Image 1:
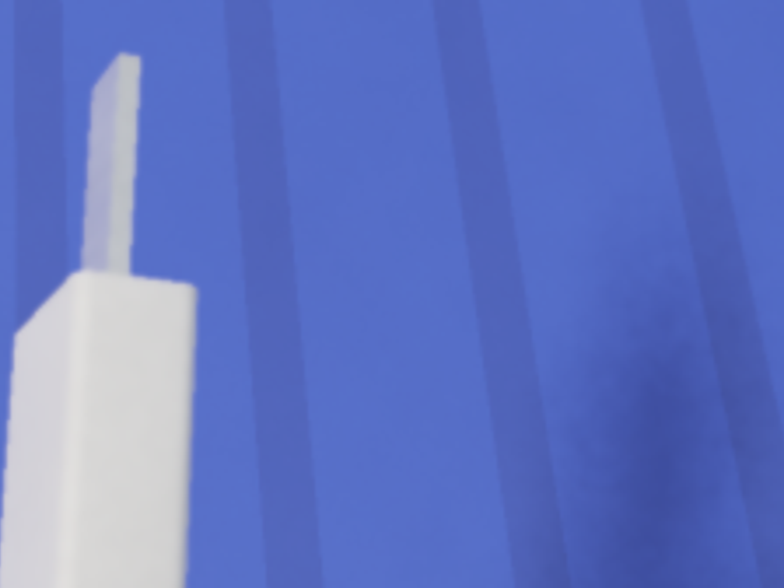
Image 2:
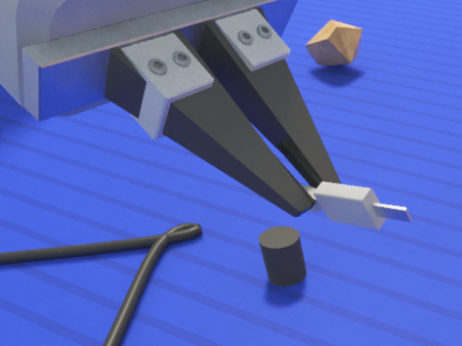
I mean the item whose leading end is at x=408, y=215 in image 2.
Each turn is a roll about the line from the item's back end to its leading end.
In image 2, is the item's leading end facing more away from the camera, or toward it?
toward

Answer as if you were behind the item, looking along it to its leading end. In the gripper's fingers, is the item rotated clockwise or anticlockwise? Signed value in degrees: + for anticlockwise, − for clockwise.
-19

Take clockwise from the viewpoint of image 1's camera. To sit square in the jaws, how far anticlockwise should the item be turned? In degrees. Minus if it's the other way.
19
